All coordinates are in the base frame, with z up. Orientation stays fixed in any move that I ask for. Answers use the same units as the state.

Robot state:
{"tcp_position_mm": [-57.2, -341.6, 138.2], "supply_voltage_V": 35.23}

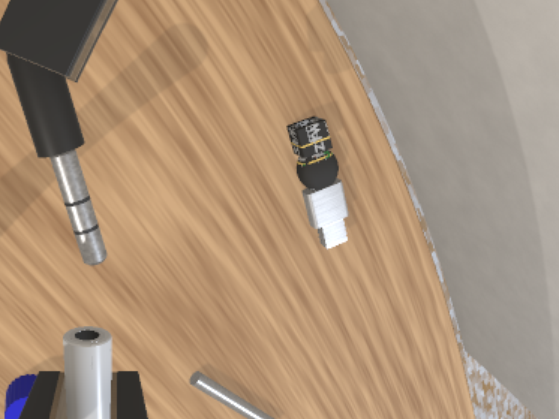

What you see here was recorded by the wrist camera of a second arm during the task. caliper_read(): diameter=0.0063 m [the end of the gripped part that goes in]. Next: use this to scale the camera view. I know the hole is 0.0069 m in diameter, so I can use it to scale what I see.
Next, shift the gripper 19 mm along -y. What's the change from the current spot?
[0.0, -19.0, 0.0]
